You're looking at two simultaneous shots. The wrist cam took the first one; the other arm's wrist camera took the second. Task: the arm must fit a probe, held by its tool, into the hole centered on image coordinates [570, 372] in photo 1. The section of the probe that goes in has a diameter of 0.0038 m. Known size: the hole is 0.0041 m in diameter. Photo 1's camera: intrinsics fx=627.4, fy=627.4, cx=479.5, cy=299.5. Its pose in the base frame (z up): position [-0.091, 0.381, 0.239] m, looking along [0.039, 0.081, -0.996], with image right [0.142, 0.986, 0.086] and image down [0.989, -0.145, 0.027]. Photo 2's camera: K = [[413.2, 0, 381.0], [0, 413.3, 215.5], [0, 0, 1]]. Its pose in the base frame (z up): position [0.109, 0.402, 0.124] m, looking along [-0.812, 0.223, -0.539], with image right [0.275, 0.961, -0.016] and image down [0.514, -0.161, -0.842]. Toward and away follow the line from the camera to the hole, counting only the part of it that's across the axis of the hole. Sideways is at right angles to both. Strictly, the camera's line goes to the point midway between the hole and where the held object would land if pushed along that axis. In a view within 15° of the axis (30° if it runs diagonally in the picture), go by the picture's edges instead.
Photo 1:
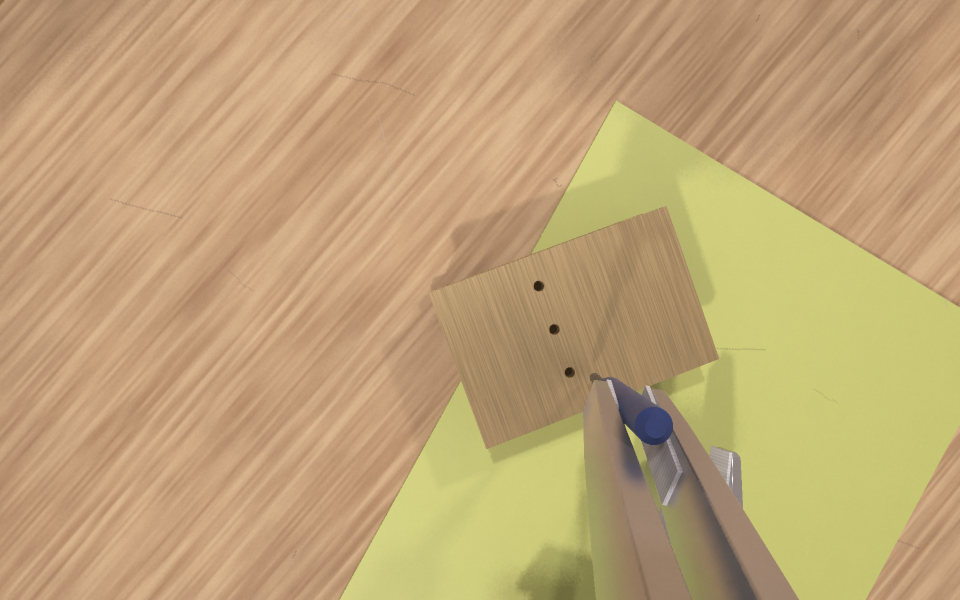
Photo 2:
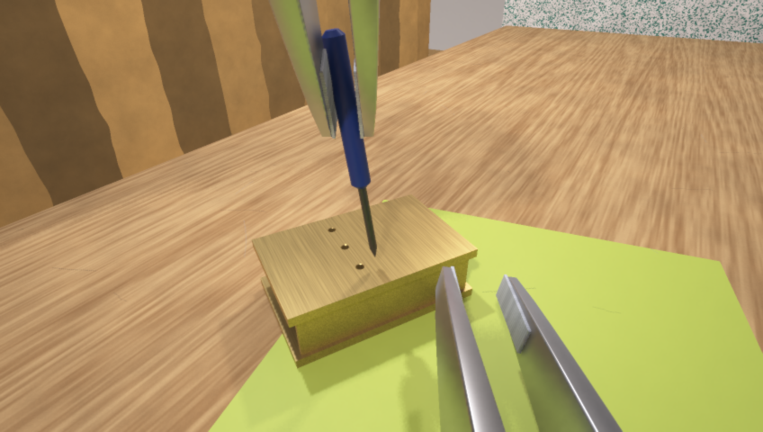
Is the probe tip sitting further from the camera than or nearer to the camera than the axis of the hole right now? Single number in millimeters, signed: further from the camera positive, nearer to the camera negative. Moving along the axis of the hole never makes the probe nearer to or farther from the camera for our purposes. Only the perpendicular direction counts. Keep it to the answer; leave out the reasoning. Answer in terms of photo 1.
+6.9
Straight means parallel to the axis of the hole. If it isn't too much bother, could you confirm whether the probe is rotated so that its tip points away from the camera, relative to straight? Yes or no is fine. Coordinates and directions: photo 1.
Yes
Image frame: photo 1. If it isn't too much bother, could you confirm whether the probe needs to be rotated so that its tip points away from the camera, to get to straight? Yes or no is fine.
No
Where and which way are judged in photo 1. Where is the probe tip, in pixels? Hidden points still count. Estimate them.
(592, 376)
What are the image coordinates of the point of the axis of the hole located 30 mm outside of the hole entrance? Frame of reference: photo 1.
(589, 384)
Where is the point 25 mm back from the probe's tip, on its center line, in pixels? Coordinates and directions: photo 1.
(602, 384)
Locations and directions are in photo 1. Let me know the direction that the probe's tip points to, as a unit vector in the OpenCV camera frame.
[0.04, 0.01, 1.00]
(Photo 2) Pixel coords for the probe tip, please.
(375, 256)
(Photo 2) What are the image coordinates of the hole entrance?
(359, 266)
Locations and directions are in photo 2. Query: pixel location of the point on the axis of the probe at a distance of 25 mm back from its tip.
(366, 213)
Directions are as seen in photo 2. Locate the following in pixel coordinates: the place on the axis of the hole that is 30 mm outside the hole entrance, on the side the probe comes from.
(357, 215)
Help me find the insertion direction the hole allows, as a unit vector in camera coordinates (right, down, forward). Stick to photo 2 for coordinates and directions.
[0.02, 0.84, 0.54]
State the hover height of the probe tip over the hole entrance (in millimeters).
5.9
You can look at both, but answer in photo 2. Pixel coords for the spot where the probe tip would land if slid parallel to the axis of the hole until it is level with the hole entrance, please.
(375, 266)
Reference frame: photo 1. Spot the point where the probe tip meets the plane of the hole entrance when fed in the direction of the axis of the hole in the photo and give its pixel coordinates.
(588, 374)
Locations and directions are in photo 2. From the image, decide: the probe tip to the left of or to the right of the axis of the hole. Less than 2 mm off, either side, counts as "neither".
Right
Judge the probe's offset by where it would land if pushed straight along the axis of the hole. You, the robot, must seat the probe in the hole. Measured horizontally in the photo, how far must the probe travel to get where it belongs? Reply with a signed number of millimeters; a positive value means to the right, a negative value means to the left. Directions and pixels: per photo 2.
-7.6 mm
